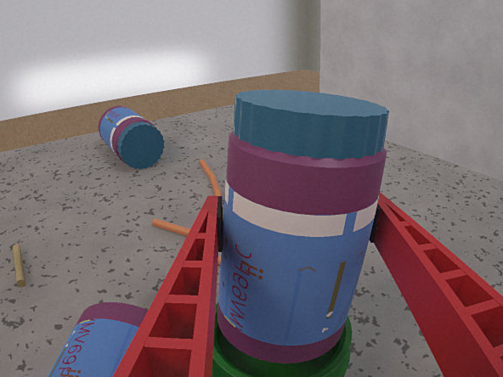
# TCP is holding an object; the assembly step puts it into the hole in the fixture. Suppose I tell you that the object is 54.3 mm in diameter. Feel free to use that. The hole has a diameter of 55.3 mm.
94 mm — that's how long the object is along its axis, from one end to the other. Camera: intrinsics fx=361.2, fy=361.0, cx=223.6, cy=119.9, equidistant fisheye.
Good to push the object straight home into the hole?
No. Tilt the object's upper end 4 degrees to the left and 6 degrees toward the viewer, pivoting on its bottom. Then guide it straight in.
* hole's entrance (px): (279, 327)
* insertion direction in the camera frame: [0.03, 0.95, 0.30]
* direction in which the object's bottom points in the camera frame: [-0.06, 0.98, 0.21]
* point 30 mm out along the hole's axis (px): (283, 279)
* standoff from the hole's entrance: 0.005 m
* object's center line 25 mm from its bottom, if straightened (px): (284, 278)
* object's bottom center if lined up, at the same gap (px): (279, 319)
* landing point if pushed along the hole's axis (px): (279, 327)
